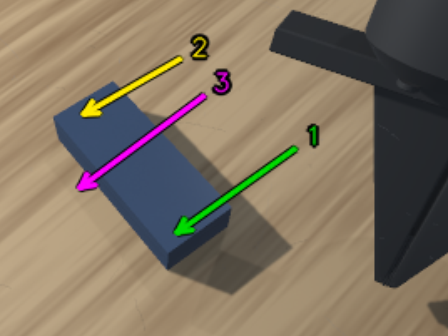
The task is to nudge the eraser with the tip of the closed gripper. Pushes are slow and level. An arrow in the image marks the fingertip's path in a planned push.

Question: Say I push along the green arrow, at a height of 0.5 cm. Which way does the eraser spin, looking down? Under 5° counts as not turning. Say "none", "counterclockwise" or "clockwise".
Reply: clockwise
